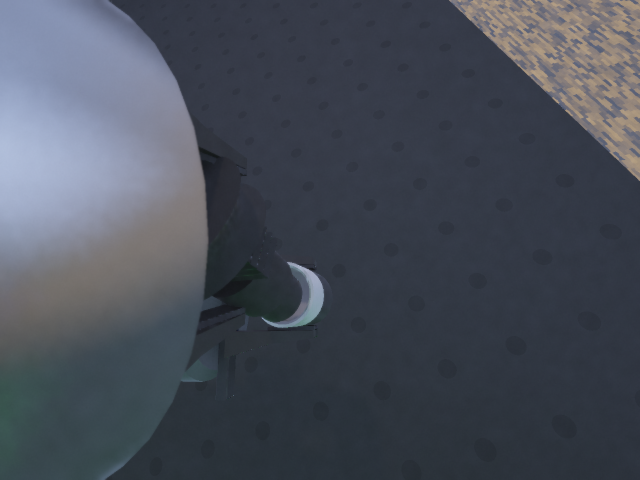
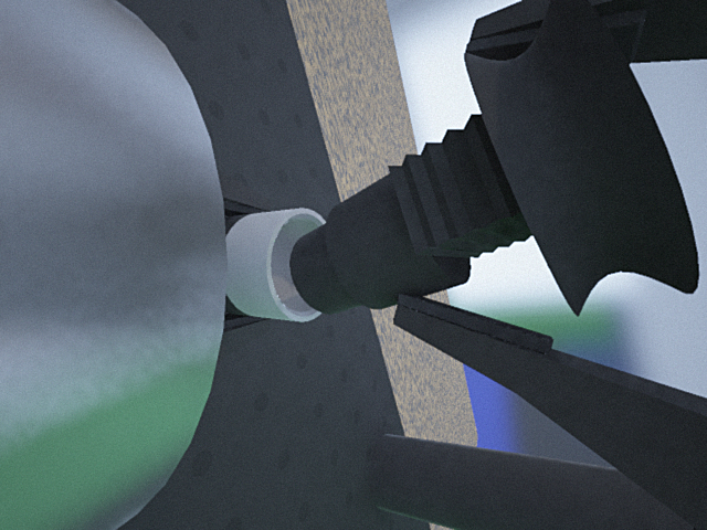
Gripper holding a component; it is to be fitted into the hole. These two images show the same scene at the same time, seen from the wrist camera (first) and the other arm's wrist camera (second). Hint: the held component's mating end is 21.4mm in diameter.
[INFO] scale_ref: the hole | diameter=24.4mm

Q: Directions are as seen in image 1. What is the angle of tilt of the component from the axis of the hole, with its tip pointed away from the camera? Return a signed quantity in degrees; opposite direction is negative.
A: -10
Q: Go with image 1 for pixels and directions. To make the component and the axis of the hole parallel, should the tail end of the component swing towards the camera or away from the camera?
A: towards
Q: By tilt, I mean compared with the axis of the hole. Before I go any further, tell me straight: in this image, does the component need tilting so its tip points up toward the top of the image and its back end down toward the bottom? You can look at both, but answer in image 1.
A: Yes
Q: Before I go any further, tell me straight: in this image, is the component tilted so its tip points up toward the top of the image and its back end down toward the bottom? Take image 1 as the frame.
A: No
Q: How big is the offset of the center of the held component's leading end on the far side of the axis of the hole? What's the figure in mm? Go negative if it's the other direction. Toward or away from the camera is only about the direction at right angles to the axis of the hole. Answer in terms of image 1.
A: -1.1
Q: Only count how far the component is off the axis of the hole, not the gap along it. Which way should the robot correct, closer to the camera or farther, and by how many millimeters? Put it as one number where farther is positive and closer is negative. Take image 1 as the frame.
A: +1.1 mm
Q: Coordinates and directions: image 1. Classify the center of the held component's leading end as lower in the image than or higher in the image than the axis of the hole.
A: lower
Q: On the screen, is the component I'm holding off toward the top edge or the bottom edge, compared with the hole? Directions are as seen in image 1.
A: bottom
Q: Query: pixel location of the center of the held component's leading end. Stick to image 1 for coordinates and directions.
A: (281, 298)
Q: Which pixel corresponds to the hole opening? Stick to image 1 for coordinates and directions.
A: (283, 293)
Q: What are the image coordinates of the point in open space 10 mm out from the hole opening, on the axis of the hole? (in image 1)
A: (273, 292)
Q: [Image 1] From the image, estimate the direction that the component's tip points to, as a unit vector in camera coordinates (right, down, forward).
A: [0.39, 0.53, 0.75]
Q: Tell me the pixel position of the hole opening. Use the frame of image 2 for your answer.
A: (308, 264)
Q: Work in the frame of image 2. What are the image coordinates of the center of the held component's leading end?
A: (321, 274)
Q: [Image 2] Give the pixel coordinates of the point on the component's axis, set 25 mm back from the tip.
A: (404, 237)
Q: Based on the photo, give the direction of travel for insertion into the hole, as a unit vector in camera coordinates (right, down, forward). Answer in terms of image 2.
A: [-0.87, 0.00, 0.50]
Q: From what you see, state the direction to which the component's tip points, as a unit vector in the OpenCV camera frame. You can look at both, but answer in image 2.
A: [-0.76, 0.33, 0.57]
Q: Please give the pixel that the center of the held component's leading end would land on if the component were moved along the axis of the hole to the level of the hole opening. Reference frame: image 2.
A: (309, 274)
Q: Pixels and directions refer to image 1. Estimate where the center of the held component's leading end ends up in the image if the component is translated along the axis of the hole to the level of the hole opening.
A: (284, 299)
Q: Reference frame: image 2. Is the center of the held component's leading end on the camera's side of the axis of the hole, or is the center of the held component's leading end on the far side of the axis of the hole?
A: far side
